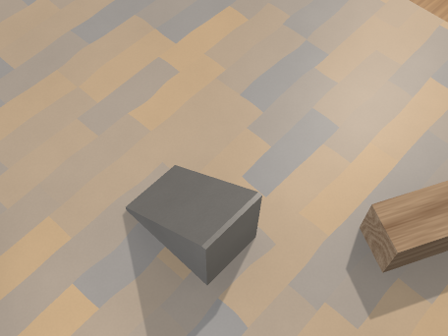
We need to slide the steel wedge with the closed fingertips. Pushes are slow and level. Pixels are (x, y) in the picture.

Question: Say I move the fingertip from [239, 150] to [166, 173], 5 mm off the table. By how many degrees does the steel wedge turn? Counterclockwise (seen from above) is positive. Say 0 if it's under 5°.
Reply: 32
